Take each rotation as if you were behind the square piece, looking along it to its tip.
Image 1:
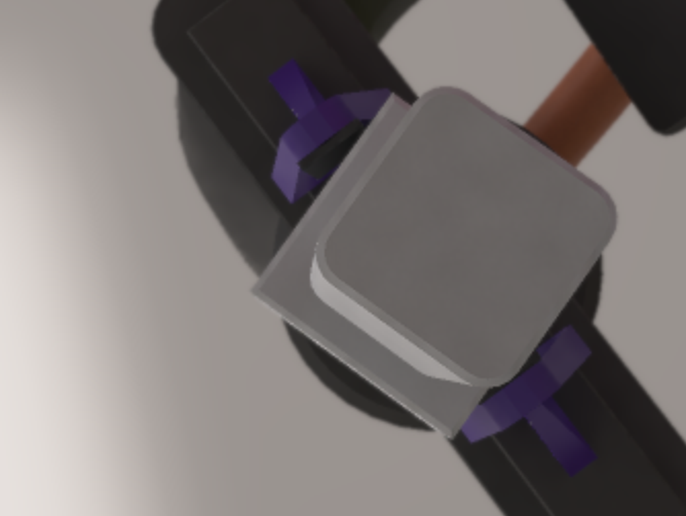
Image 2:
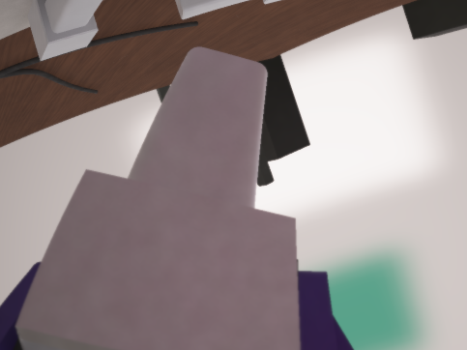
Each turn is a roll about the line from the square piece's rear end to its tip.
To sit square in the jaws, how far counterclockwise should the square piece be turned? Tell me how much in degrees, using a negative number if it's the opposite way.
17
